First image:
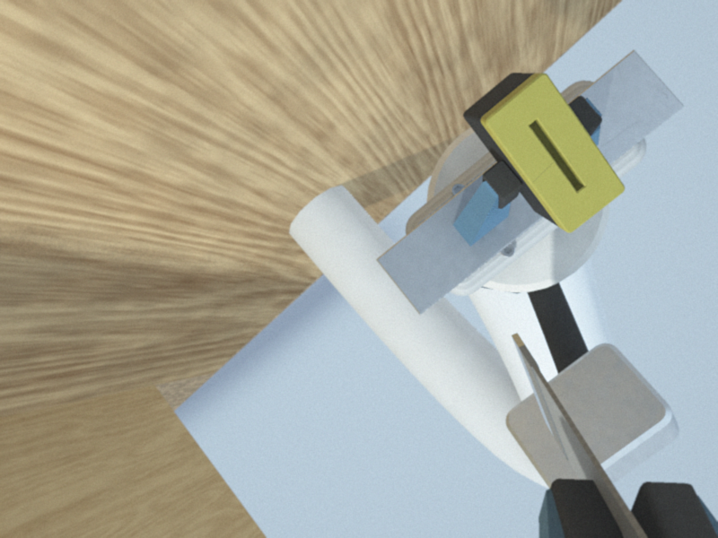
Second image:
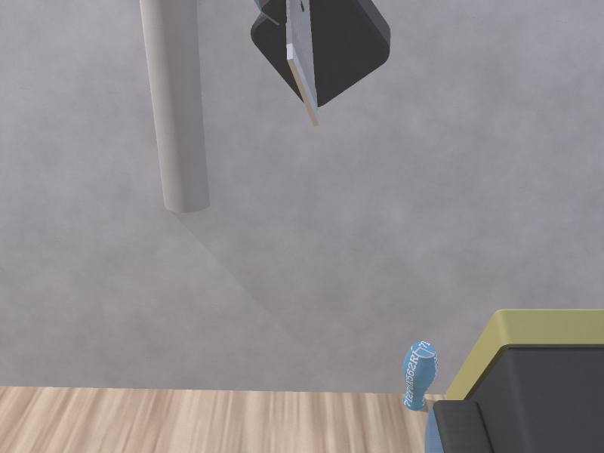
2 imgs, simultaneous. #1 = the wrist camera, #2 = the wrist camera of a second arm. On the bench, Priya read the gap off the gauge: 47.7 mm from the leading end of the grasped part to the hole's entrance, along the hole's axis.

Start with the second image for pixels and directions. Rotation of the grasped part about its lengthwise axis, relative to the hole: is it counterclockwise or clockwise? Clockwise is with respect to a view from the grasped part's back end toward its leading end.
clockwise

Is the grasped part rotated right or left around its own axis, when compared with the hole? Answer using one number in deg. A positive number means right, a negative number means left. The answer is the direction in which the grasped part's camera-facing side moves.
-16
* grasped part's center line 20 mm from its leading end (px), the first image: (579, 457)

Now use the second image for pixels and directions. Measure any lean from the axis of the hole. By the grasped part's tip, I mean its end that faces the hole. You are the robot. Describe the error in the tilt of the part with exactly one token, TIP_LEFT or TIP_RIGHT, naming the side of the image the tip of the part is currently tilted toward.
TIP_RIGHT
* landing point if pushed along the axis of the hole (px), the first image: (466, 285)
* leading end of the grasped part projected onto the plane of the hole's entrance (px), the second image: (301, 327)
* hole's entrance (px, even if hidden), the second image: (518, 356)
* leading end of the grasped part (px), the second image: (304, 95)

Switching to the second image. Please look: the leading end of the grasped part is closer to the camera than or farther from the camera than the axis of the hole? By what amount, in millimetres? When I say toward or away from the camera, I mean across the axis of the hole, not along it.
17 mm closer

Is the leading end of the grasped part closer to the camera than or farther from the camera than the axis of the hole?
closer
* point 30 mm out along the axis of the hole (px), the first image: (618, 177)
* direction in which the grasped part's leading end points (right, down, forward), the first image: [-0.08, -0.36, 0.93]

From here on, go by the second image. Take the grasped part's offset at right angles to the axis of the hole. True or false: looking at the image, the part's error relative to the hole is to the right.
False
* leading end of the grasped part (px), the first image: (531, 379)
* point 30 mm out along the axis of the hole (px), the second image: (483, 203)

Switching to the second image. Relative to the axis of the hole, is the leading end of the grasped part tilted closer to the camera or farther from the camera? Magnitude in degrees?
4 deg farther
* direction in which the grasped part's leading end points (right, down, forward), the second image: [0.05, 0.85, -0.53]
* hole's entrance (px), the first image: (557, 156)
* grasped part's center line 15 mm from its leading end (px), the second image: (301, 42)
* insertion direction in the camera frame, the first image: [-0.08, -0.30, 0.95]
